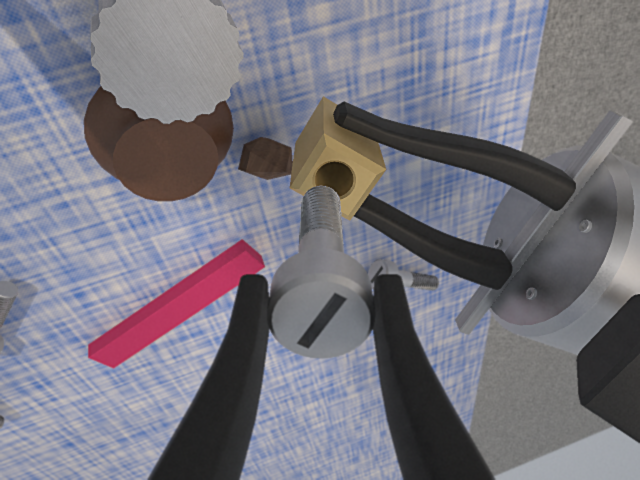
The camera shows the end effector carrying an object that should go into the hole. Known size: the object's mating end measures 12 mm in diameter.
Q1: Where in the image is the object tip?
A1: [321, 202]
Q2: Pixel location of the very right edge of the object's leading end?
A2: [339, 201]
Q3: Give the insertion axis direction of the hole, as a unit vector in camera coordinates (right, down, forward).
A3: [-0.01, -0.49, 0.87]
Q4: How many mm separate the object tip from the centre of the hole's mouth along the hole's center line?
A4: 13.8 mm
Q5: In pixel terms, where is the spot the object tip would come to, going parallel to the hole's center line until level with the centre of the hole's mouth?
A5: [321, 184]
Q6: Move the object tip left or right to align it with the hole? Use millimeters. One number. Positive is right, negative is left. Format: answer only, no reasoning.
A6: 4.4
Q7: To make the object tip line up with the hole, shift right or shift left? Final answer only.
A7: right
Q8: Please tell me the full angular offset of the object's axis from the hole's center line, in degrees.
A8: 0°
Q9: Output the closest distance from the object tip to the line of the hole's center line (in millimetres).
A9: 4.5 mm
